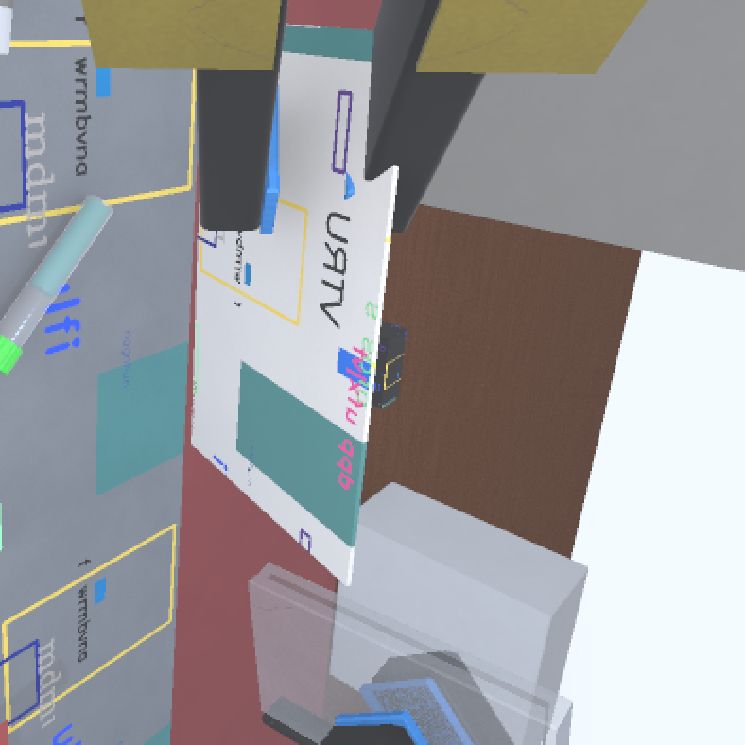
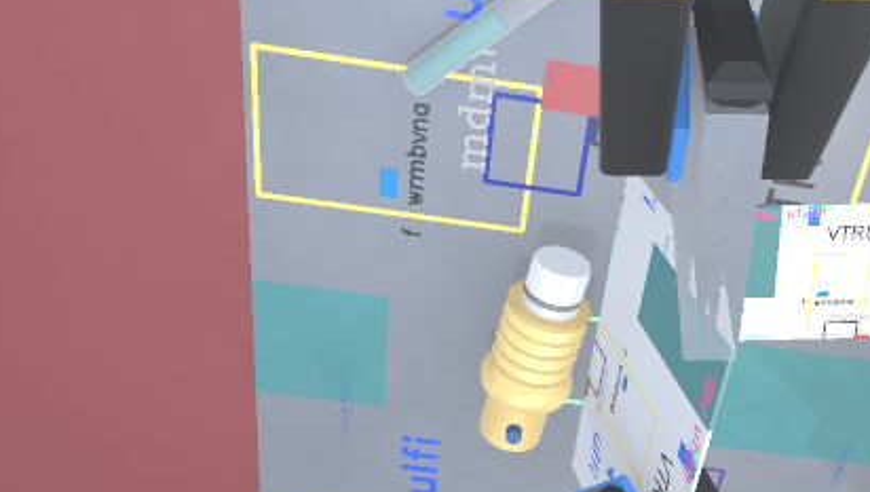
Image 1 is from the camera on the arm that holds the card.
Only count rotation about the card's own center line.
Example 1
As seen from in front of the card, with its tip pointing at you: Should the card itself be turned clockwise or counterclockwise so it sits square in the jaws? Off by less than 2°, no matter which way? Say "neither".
counterclockwise

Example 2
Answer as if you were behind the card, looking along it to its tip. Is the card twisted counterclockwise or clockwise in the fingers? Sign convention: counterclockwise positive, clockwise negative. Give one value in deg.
30
